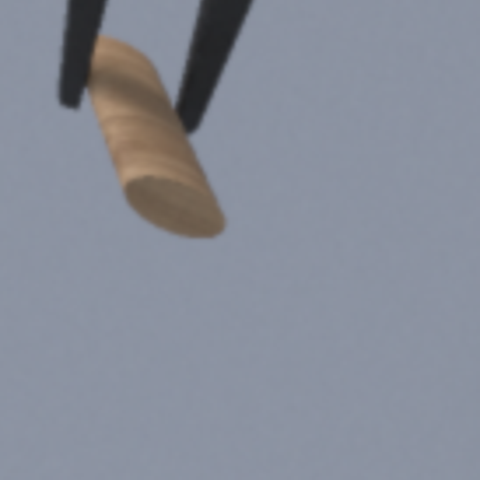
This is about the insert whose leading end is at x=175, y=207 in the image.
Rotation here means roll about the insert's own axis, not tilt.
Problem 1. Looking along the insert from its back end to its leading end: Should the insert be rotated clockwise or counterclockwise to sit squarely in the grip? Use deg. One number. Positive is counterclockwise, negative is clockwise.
-12
